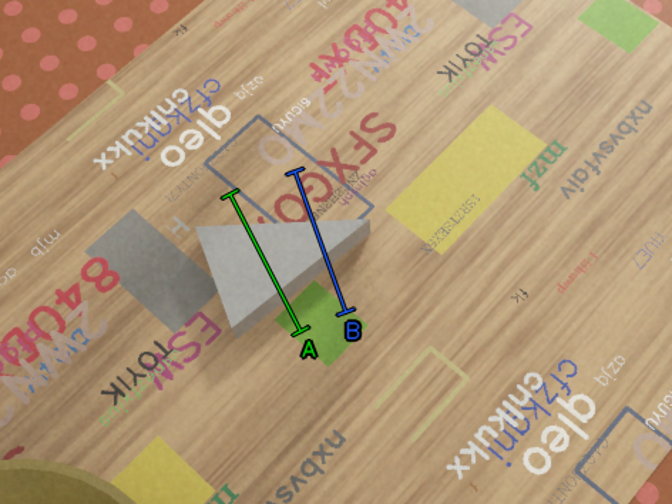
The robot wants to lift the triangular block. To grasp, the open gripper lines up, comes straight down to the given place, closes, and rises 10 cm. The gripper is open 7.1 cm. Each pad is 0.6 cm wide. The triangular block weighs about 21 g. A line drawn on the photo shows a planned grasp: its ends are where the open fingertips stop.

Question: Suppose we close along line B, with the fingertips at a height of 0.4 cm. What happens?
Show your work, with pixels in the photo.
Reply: Open fingertips: (294, 171) and (345, 312)
Way in: clear.
The fingers overlap it by 0.9 cm from their tips.
Width at the pads: 1.7 cm
Once gripped, the pads press on it about 20° from head-on.
Weight: about 21 g
Center of mass: (268, 263), 2.4 cm horizontally from the middle of where it's gripped
The pads can hold that.
Answer: It's held firmly, and lifts cleanly.
